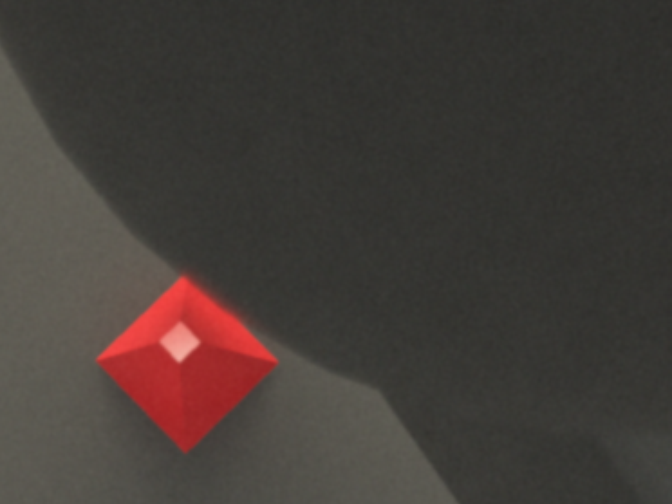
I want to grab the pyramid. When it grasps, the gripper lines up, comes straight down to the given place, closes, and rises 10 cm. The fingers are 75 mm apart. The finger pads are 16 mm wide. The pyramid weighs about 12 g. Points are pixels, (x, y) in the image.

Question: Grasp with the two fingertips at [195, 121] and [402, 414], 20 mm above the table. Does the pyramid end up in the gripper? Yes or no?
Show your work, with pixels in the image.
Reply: Way in: clear.
Between the pads: nothing. They close 12 mm to the side of it.
Answer: No
